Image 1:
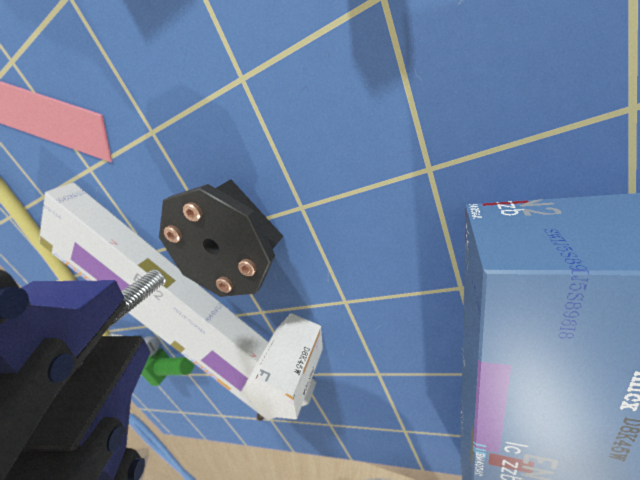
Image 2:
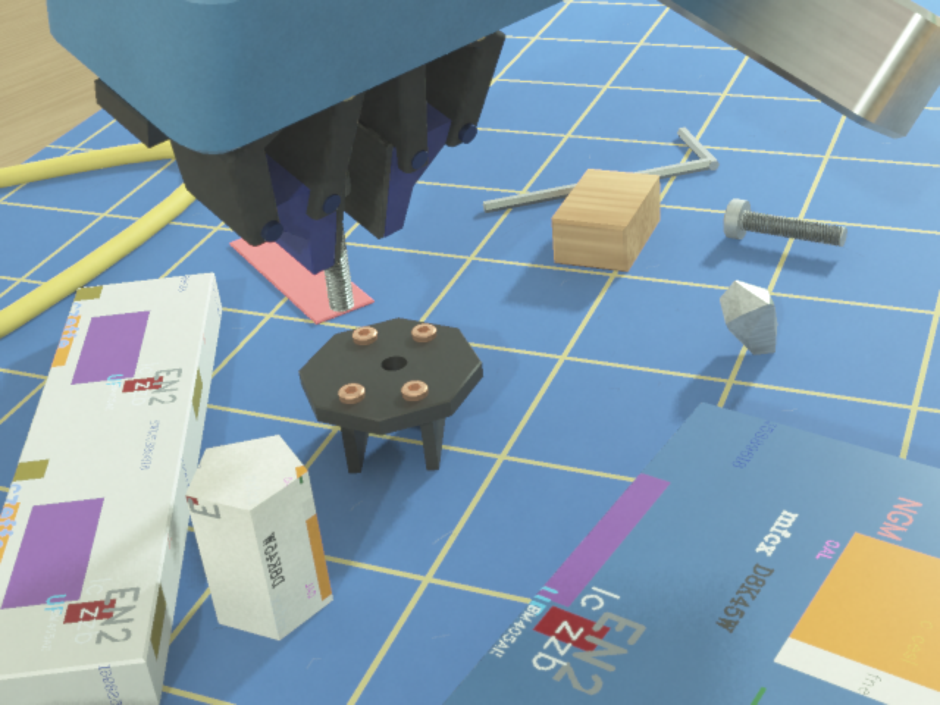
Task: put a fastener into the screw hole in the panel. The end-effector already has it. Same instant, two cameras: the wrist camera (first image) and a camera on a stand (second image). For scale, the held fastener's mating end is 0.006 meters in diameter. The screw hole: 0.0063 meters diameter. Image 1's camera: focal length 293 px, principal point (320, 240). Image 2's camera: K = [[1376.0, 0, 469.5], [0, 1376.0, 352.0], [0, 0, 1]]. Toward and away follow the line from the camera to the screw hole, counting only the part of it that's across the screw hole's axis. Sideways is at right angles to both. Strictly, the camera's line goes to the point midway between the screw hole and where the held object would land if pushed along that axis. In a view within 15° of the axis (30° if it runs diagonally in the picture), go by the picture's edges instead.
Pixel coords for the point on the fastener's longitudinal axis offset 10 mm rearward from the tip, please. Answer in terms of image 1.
(131, 297)
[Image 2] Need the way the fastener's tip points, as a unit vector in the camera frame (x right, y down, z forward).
[0.07, 0.85, 0.52]
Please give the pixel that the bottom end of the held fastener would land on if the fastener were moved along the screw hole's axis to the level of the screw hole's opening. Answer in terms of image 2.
(350, 357)
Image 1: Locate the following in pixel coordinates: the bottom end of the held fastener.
(157, 277)
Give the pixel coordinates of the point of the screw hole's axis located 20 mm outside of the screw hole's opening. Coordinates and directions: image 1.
(167, 283)
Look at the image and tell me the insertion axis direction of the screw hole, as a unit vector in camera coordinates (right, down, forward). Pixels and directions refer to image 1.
[0.30, -0.49, 0.82]
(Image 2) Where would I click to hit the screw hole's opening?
(394, 363)
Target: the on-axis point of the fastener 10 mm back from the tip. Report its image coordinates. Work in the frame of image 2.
(336, 268)
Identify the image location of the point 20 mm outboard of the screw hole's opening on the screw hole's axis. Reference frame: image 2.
(383, 290)
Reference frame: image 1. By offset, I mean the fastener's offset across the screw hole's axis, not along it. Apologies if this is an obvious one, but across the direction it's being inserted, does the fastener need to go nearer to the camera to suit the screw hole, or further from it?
nearer
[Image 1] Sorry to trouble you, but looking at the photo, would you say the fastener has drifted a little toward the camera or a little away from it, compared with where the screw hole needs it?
away
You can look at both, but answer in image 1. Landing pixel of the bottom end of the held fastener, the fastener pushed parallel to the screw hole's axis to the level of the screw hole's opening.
(188, 253)
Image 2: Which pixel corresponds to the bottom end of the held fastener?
(341, 306)
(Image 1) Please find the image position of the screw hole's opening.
(211, 246)
